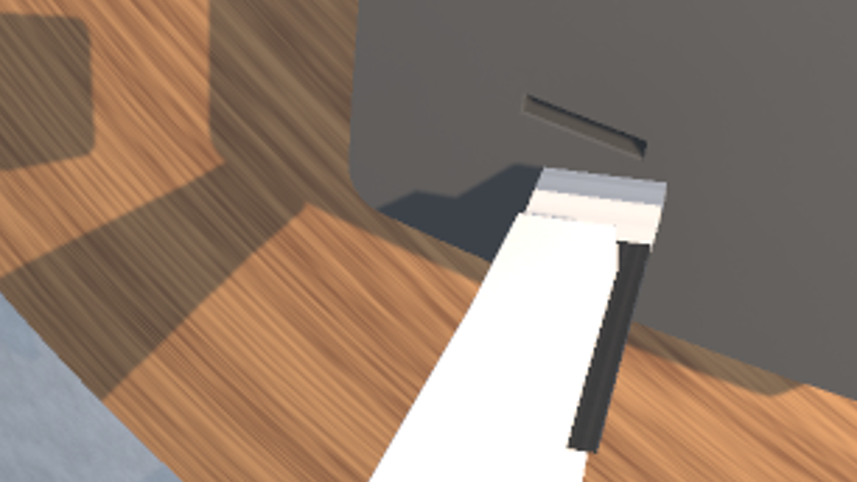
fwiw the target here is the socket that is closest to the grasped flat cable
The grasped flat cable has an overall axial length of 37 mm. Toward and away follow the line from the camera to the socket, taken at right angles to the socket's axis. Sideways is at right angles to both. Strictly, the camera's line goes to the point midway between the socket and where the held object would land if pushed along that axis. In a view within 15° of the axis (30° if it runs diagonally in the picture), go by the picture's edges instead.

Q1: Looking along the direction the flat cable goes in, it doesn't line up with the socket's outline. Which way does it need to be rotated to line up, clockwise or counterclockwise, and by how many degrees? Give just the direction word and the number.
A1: clockwise 10
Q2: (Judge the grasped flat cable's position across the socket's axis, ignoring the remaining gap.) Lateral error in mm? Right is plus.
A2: 5.4 mm
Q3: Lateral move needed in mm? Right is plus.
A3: -5.4 mm
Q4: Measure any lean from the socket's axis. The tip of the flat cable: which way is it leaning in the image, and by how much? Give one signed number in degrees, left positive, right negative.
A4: 11°
